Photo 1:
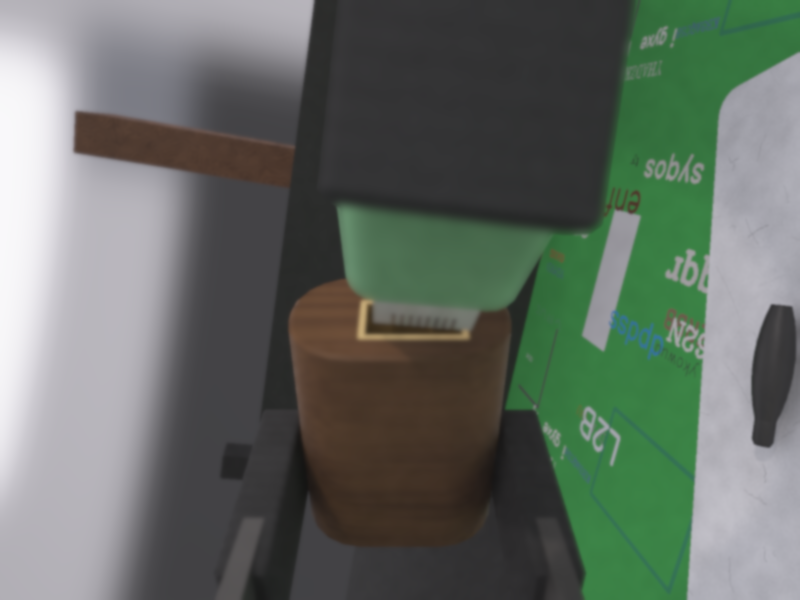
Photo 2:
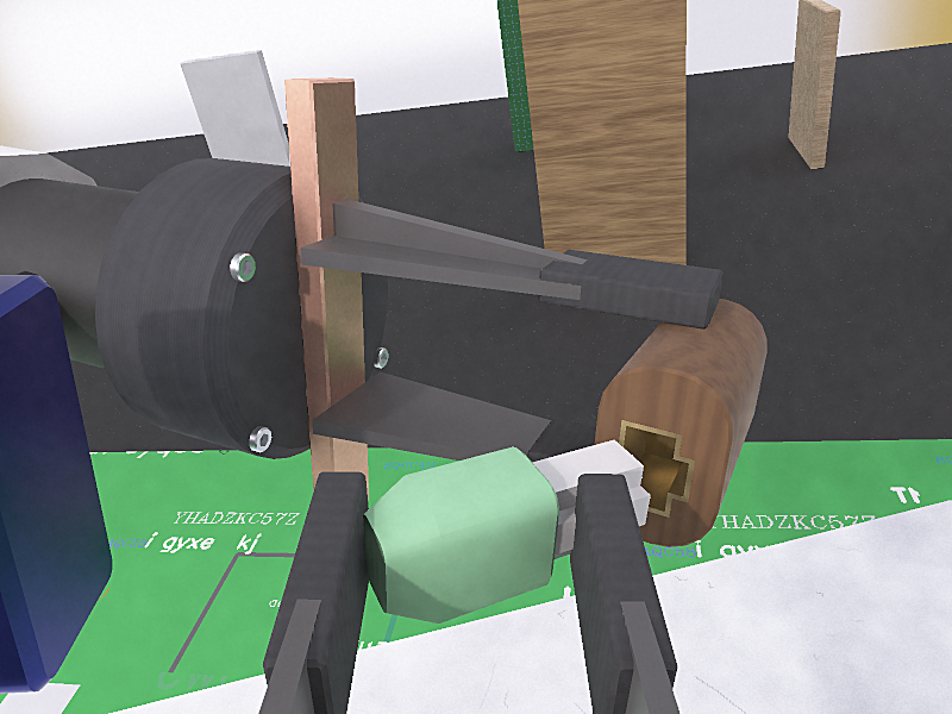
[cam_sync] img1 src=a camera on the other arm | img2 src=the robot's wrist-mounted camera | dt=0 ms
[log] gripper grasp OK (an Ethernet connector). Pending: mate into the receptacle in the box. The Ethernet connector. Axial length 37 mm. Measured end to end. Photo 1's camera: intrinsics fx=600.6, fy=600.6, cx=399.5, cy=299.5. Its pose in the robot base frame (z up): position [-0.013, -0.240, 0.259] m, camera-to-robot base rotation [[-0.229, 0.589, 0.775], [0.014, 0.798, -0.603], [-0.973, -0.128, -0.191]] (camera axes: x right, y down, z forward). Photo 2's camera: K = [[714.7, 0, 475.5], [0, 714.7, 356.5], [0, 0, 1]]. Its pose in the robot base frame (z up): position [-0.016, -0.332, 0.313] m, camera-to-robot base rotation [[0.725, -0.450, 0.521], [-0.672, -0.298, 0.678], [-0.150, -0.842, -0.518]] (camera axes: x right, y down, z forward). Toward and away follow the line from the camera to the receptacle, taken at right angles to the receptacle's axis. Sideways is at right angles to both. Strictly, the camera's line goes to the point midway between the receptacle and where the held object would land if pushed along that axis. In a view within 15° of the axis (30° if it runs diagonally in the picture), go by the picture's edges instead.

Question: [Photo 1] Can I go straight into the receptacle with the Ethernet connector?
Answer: No. Swing the Ethernet connector's back end 3.2° to the left and 36.1° further from the camera, pivoting on its leading end. Turn it 3.8° anticlockwise, as seen from its back end. Move the Ethernet connector 1.3 mm to the left and 1.7 mm further from the camera. Then push it straight in.
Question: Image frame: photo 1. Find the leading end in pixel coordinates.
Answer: (423, 301)
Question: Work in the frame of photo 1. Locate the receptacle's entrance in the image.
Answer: (412, 319)
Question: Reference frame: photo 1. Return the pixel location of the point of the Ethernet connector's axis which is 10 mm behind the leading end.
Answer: (430, 267)
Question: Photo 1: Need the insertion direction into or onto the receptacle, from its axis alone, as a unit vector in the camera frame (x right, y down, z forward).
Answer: [0.00, 0.84, 0.54]
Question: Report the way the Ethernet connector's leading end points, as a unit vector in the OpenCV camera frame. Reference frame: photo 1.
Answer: [-0.03, 0.36, 0.93]
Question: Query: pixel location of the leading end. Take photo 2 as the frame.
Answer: (624, 485)
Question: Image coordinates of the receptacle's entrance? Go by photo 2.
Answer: (645, 469)
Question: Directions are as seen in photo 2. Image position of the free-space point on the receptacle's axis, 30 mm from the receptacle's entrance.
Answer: (571, 597)
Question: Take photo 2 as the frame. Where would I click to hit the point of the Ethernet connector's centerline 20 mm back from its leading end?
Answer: (498, 525)
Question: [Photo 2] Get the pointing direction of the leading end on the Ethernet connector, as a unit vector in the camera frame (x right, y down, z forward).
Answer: [0.90, -0.18, 0.40]
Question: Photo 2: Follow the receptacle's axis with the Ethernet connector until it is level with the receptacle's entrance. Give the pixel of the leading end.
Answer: (632, 472)
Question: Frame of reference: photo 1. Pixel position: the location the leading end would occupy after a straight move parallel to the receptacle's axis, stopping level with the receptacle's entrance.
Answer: (423, 327)
